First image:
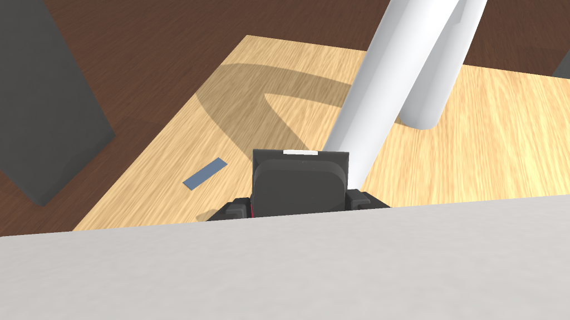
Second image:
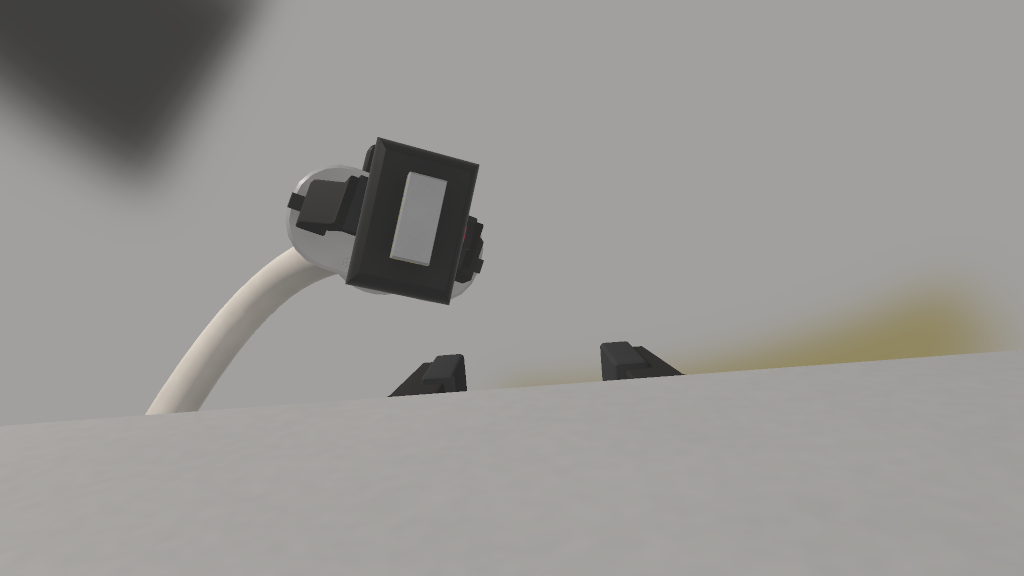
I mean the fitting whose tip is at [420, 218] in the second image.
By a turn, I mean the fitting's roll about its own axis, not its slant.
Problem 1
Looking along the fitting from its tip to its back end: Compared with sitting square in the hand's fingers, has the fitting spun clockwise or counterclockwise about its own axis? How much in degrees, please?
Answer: 6° counterclockwise
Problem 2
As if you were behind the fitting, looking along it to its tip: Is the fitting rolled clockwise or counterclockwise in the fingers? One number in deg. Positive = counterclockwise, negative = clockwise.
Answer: -6
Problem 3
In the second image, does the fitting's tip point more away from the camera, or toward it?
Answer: Toward
